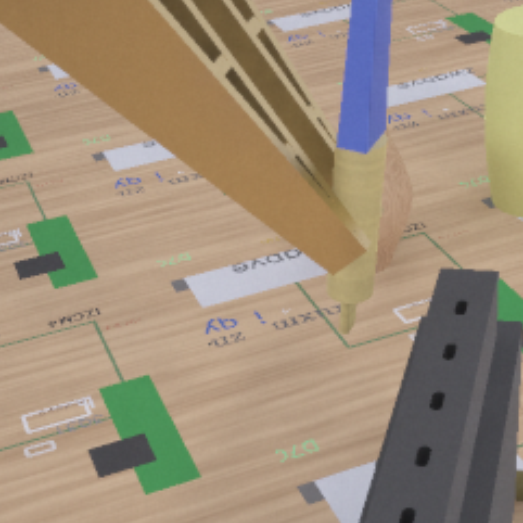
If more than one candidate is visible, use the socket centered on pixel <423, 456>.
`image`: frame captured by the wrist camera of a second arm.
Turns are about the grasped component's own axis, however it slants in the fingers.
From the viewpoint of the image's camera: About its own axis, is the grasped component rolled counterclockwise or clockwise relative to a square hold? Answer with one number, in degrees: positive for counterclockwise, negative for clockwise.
-8.1
